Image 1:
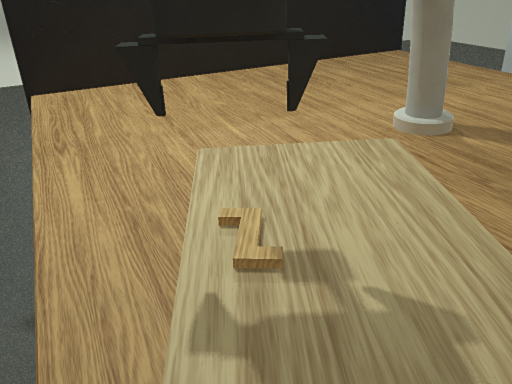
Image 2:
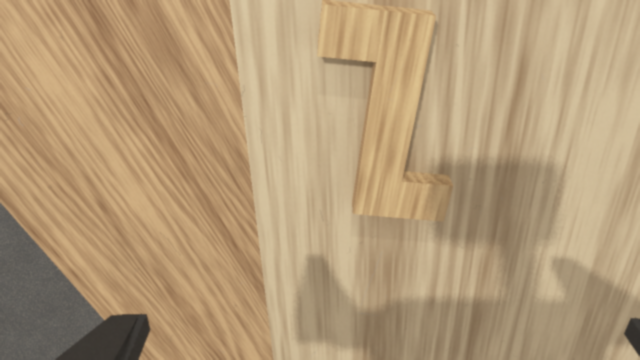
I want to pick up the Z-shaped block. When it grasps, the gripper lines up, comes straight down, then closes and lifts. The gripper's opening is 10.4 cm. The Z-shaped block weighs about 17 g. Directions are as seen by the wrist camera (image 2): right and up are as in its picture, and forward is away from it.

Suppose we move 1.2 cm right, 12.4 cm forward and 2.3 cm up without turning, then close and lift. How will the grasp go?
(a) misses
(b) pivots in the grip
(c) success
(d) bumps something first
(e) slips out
c

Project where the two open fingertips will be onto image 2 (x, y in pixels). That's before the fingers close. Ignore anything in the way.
[266, 196] and [488, 197]

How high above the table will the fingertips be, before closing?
0.6 cm

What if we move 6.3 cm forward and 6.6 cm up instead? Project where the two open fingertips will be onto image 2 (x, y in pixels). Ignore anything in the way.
[212, 78] and [513, 80]

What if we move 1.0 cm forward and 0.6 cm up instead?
[163, 283] and [599, 286]

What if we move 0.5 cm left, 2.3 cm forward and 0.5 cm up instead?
[160, 278] and [552, 282]
